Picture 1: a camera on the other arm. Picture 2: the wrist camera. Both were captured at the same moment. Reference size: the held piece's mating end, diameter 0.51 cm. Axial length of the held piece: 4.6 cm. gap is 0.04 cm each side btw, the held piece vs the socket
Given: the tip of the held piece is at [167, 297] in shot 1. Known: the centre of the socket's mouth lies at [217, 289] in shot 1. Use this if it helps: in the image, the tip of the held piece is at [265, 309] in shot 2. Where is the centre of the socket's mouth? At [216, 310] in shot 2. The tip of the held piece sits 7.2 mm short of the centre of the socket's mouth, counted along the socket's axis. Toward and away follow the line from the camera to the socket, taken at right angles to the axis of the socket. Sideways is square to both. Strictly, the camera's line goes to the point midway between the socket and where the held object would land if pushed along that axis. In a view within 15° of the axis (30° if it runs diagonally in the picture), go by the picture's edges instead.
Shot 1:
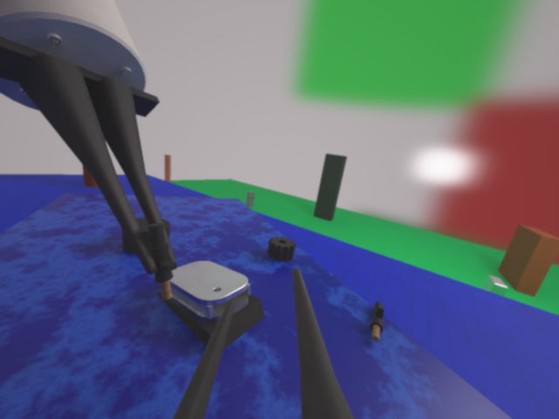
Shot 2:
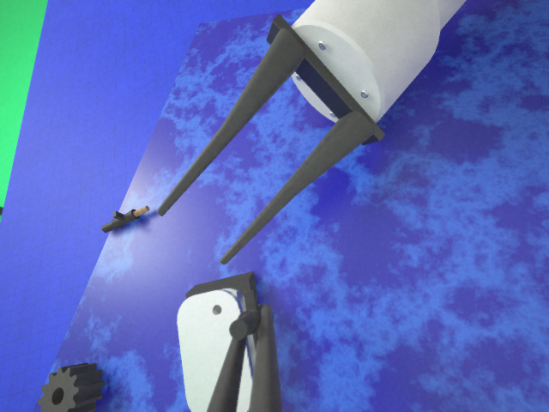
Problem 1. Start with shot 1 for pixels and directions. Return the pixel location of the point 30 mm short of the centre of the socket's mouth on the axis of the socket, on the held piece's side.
[215, 249]
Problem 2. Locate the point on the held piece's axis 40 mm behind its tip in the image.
[157, 234]
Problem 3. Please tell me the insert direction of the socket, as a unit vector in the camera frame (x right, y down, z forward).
[-0.02, 0.99, 0.16]
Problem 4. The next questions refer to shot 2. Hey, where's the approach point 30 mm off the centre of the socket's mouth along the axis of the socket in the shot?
[188, 319]
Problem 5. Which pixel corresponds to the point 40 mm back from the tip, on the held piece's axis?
[242, 326]
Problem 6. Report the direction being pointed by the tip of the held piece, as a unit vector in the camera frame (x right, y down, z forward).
[0.18, 0.18, 0.97]
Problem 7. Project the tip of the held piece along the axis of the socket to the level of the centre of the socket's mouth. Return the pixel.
[269, 307]
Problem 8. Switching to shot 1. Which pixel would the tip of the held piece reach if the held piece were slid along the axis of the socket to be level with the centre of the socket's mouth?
[168, 308]
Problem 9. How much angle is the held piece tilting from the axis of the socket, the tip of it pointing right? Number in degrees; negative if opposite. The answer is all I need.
4
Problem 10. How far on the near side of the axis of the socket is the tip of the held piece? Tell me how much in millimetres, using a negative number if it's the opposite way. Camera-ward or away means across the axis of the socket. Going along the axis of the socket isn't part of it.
12.1
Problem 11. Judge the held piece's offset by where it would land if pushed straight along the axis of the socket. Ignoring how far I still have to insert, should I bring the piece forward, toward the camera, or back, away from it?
I should bring it back.
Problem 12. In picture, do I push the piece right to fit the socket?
Yes
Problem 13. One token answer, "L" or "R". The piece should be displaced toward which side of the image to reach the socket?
R
